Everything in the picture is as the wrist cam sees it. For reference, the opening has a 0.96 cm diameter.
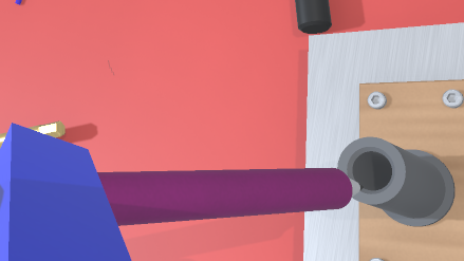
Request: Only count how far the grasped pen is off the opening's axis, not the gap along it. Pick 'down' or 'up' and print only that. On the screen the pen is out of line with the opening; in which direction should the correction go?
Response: up
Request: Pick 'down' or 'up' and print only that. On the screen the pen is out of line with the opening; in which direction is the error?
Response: down
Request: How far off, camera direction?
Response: 5 mm too close to the camera.
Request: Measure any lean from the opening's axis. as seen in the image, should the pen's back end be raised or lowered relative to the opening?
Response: it should be raised.
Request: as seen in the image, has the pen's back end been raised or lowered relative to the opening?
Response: it's been lowered.
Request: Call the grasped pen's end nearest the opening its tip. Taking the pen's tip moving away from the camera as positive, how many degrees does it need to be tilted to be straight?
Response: 5°
